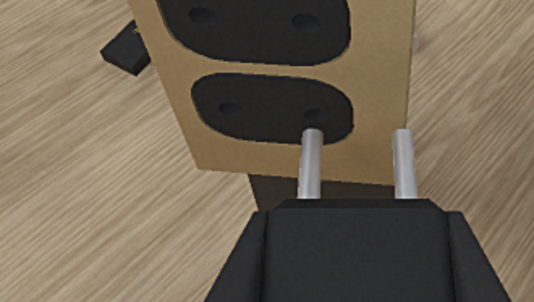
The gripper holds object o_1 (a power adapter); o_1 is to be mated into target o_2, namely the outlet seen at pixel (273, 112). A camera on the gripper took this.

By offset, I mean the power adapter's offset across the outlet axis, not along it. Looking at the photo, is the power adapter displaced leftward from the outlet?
No

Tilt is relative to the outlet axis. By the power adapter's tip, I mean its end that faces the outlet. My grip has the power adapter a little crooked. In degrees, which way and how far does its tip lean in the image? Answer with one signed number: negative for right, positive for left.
5°

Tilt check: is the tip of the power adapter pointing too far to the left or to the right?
left

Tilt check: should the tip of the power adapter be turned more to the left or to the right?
right
